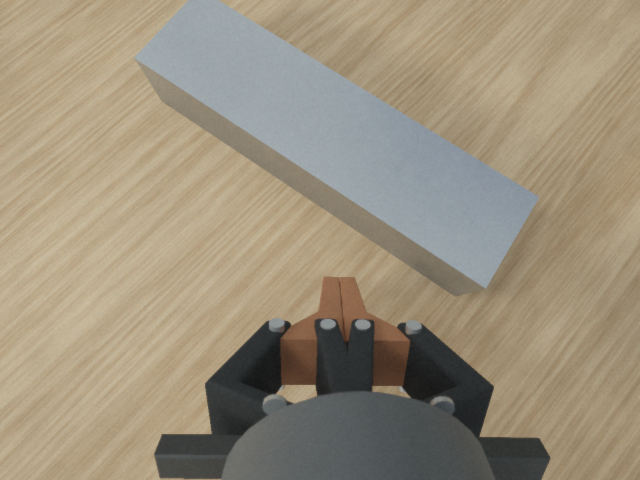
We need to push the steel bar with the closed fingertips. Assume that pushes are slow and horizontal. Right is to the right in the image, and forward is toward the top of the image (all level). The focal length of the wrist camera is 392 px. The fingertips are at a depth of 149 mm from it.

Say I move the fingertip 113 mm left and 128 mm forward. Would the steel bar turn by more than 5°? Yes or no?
No
